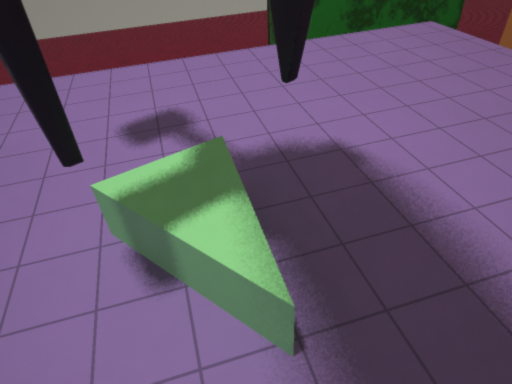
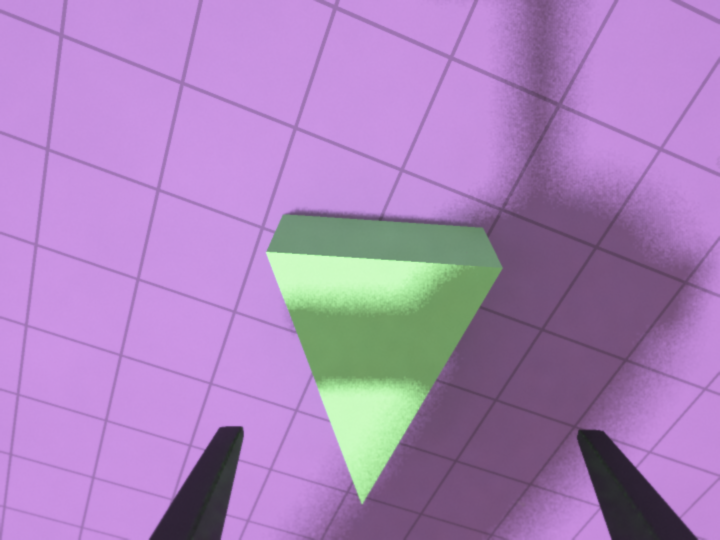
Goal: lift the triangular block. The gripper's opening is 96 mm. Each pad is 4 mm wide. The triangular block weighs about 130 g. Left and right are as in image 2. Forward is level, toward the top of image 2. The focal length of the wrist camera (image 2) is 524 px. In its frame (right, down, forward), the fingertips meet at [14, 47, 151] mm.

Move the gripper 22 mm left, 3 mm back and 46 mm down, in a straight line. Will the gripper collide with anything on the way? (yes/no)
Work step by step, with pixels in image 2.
Path of the gripper's tip: [409, 432] to [342, 346]
Height above the table: 71 mm to 25 mm
Nothing is in the way.
Answer: no

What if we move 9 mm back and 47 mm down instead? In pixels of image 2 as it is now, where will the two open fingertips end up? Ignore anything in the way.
[274, 359] and [529, 360]

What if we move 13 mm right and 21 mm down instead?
[296, 385] and [595, 387]
